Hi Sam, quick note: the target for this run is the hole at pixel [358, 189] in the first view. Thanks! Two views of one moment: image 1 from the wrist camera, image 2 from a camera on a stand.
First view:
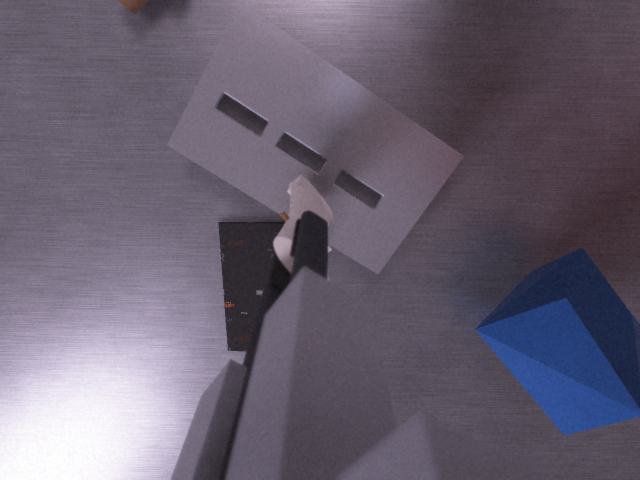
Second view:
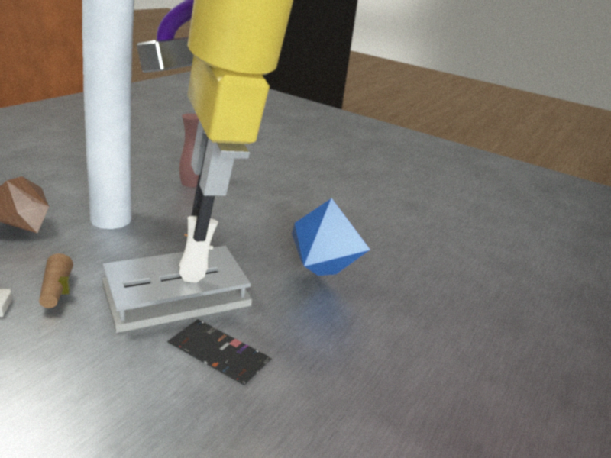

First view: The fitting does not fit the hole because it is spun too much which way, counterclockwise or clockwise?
clockwise
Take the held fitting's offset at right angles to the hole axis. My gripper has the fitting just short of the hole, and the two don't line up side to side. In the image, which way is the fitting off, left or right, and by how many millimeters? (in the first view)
Left, 23.7 mm
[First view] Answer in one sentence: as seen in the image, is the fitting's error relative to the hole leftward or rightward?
Its error is leftward.
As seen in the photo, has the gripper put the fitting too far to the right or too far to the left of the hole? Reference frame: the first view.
It has put it too far to the left.
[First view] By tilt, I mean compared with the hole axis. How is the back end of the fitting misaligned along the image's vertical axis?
Tilted down
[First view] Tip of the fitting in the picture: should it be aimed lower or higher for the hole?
lower
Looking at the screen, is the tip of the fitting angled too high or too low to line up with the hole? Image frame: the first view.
Too high
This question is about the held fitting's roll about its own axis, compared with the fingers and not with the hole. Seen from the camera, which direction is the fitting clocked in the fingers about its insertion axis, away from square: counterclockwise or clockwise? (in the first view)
clockwise
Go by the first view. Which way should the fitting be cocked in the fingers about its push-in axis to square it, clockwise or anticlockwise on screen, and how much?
anticlockwise, 16°
